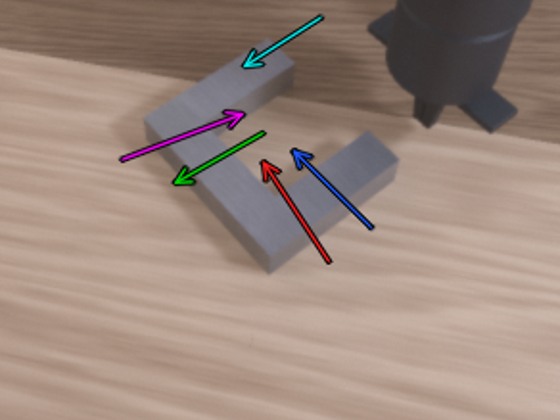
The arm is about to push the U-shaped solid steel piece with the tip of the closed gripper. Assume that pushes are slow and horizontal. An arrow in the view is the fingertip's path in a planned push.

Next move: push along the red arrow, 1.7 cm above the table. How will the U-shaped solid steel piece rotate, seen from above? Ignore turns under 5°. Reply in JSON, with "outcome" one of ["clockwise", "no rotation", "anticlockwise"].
{"outcome": "no rotation"}
